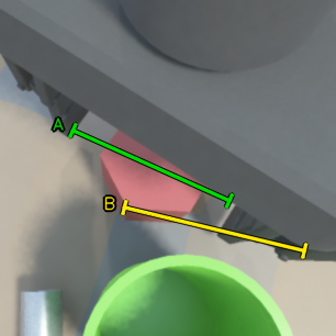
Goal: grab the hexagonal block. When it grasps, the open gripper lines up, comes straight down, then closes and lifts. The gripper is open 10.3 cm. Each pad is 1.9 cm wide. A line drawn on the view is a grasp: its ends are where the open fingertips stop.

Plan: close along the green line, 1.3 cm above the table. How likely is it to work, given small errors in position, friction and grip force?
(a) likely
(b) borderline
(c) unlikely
a
